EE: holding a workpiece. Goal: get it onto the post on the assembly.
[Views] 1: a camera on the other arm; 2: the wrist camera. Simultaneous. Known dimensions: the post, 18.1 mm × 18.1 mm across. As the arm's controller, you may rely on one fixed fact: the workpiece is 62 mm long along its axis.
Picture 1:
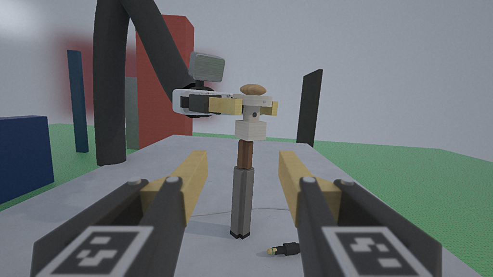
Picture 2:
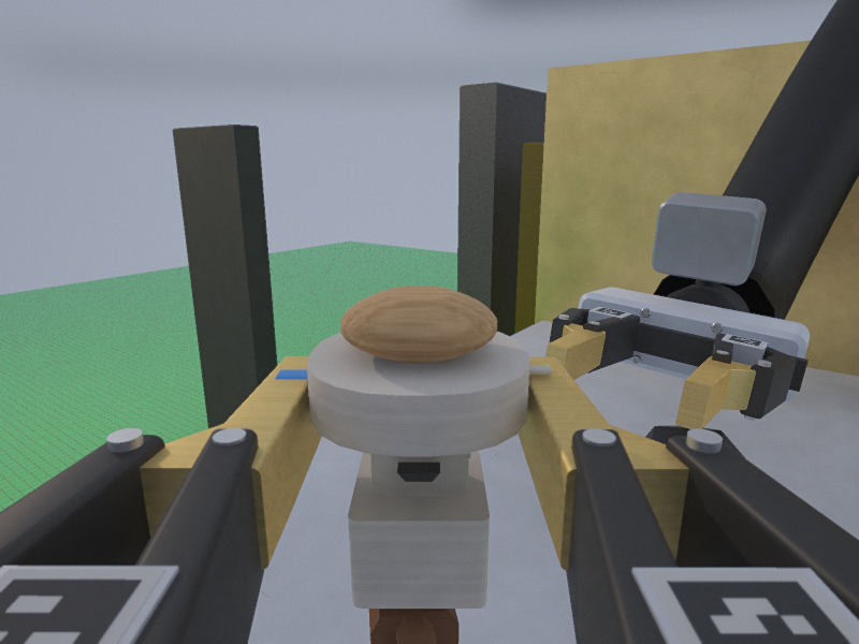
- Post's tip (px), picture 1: x=246, y=139
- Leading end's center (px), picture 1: x=249, y=138
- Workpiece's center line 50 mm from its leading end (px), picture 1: x=252, y=95
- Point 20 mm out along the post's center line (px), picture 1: x=247, y=123
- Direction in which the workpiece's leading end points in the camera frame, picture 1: [-0.06, 0.98, 0.18]
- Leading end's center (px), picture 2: x=420, y=562
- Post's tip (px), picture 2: x=412, y=607
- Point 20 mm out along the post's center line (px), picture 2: x=412, y=524
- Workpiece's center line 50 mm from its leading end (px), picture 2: x=419, y=349
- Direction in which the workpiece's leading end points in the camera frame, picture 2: [0.00, 0.96, 0.27]
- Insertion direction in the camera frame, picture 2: [0.00, 0.96, 0.27]
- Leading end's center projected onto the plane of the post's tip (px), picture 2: x=420, y=575
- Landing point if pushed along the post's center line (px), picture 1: x=249, y=141

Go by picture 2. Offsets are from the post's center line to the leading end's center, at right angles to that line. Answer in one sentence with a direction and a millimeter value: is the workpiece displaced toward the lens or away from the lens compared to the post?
It is displaced 9.1 mm away from the lens.

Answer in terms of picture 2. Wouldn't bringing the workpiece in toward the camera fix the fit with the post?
Yes

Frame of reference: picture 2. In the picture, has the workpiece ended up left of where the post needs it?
No

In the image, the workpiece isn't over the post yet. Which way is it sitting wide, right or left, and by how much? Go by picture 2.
Right, 1.7 mm

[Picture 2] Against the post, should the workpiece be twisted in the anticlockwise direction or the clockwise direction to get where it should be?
anticlockwise

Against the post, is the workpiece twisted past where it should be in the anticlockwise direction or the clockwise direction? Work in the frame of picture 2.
clockwise

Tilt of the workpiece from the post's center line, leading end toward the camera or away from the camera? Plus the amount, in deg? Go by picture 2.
0 degrees
